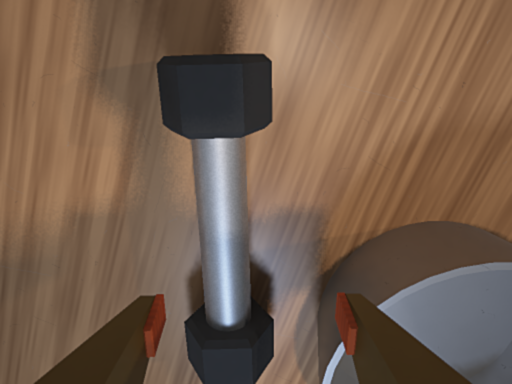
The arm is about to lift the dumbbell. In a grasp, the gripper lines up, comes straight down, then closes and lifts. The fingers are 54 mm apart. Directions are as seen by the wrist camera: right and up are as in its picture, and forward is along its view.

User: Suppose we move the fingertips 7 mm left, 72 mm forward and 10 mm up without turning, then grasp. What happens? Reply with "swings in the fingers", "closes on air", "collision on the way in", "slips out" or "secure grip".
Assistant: secure grip
